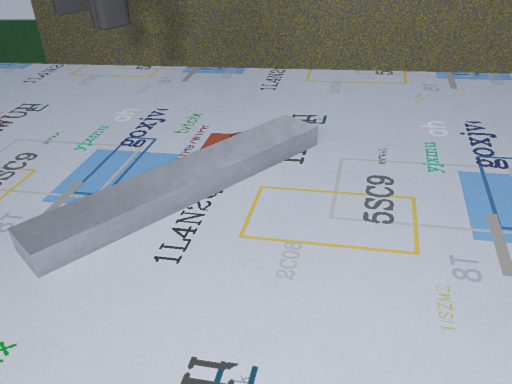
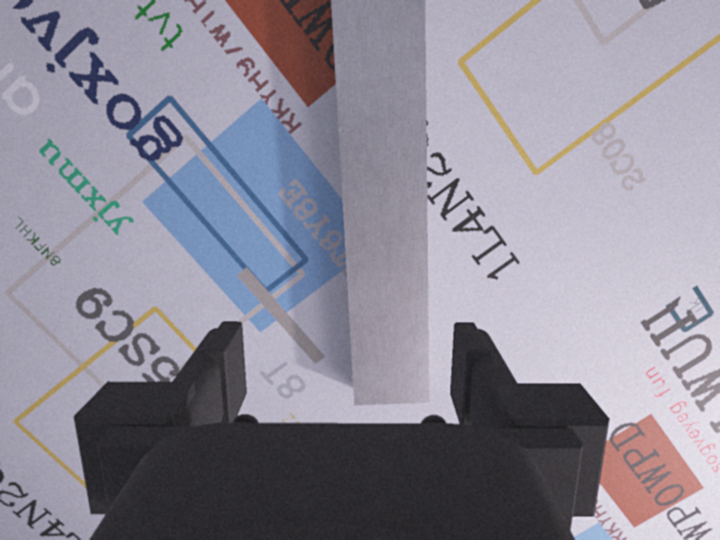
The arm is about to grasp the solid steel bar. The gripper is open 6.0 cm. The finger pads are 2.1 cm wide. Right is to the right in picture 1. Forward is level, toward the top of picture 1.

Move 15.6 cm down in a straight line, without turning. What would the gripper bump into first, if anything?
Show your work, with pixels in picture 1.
Path of the gripper's tip: [91, 18] to [132, 212]
Height above the table: 14.7 cm to -0.9 cm
After 12.9 cm, a finger hits the solid steel bar at [134, 206].
Answer: The solid steel bar
